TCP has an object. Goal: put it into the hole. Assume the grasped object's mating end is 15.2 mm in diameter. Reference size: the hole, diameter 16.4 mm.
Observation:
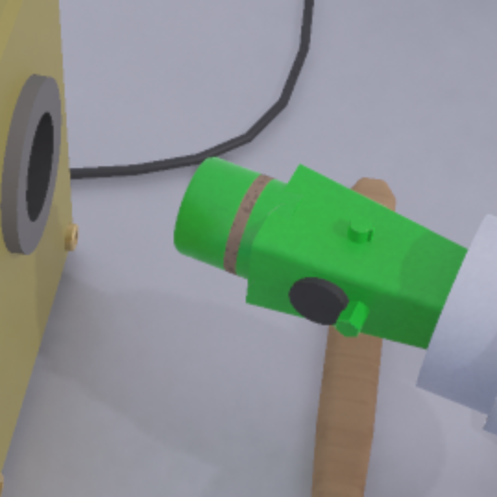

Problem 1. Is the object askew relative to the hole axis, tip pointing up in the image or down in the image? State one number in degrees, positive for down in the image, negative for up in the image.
-11
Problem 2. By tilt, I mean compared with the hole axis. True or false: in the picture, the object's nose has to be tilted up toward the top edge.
False
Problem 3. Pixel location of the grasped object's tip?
[194, 204]
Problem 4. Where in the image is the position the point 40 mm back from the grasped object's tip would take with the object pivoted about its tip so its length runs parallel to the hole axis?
[461, 247]
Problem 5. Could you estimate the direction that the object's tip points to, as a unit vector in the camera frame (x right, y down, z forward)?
[-0.89, -0.38, 0.23]
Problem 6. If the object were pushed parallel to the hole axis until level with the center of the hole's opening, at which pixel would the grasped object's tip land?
[41, 179]
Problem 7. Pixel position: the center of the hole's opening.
[40, 167]
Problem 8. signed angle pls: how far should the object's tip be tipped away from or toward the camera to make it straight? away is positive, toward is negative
-11°
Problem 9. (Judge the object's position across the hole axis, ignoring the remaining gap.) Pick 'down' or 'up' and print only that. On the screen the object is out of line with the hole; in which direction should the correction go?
up
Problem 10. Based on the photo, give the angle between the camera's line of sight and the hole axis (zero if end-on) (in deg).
78 degrees
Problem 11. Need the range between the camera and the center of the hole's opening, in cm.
19.0 cm
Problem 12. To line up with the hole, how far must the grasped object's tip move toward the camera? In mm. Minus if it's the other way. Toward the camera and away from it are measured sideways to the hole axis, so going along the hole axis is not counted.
1.9
